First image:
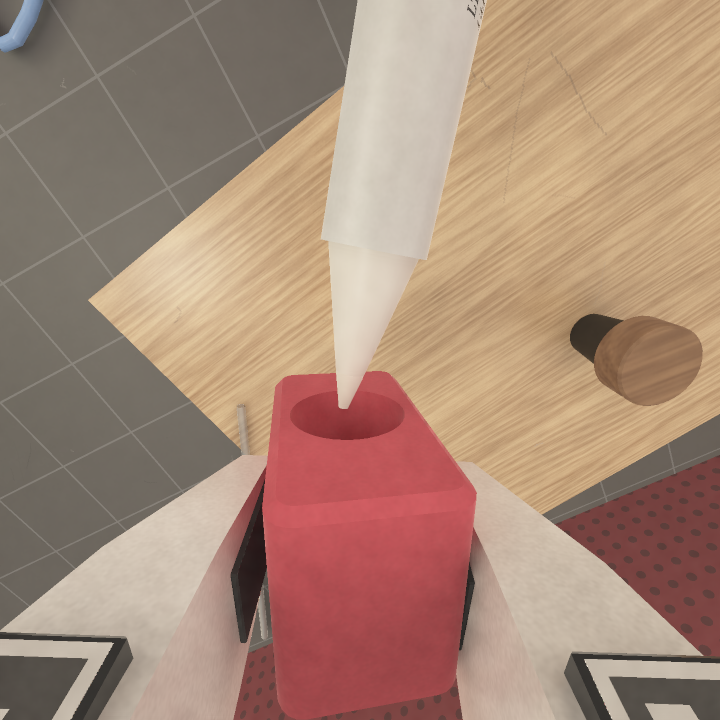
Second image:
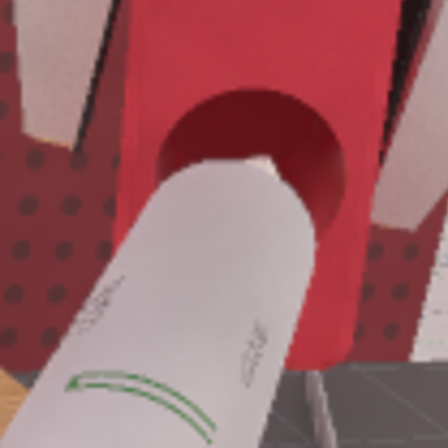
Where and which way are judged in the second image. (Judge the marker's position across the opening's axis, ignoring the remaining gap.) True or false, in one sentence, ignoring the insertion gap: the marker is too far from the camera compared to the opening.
False, it is not too far from the camera.

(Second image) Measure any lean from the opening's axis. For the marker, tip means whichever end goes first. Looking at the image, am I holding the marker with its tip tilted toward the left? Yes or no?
No

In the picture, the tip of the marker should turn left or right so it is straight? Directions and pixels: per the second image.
left

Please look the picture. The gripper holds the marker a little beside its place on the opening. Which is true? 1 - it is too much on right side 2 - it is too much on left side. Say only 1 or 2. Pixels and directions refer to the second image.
1

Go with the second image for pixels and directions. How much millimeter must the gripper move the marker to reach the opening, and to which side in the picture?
1.9 mm to the left

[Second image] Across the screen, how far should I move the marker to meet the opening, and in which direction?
1.9 mm to the left

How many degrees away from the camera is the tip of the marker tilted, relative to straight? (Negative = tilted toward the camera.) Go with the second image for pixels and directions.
3°
